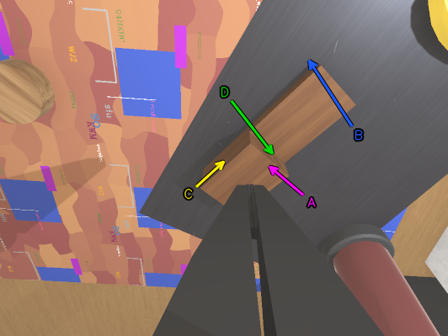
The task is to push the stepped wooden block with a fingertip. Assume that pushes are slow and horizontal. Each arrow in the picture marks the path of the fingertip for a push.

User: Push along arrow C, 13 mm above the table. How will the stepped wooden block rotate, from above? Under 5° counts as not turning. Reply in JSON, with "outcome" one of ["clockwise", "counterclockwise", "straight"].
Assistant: {"outcome": "clockwise"}
